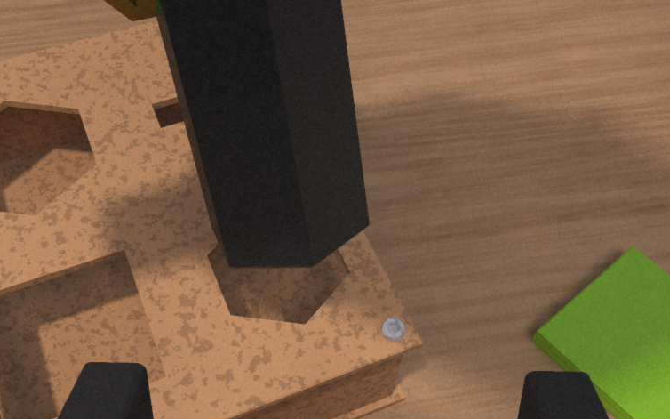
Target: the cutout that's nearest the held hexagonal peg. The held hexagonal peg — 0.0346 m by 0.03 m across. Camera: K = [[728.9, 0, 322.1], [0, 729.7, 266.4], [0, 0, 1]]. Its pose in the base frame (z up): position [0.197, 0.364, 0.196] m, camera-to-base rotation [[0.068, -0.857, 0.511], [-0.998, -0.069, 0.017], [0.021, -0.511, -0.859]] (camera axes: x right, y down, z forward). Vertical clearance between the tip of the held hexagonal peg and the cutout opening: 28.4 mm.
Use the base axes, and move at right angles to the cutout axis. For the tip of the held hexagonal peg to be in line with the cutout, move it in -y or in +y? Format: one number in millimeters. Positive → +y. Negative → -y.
4.2
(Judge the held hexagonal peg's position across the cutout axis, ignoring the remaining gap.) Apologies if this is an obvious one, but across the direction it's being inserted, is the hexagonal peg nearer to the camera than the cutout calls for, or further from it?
nearer
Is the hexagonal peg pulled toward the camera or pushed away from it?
pulled
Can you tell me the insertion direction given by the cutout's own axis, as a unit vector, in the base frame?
[0.00, 0.00, -1.00]
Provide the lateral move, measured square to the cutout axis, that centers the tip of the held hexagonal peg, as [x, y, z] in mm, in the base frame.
[8.7, 4.2, 0.0]
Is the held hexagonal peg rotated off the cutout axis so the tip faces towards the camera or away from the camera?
towards
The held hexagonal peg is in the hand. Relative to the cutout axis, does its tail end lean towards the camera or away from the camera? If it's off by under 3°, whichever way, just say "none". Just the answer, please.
away
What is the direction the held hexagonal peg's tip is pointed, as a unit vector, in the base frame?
[-0.42, -0.19, -0.88]
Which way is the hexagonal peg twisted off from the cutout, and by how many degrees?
Clockwise, 2°
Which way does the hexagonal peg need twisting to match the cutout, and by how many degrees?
Counterclockwise, 2°
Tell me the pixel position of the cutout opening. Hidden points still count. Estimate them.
(278, 264)
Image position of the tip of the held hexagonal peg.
(289, 231)
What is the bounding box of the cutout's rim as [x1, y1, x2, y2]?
[209, 210, 346, 323]
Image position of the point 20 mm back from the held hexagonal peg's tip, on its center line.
(272, 144)
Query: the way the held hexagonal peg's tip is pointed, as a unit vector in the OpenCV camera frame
[0.14, 0.83, 0.54]
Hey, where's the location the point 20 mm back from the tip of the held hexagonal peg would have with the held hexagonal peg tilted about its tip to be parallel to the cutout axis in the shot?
(287, 172)
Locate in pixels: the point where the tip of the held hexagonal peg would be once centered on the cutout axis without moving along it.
(274, 197)
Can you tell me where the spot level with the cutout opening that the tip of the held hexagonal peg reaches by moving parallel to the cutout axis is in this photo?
(291, 295)
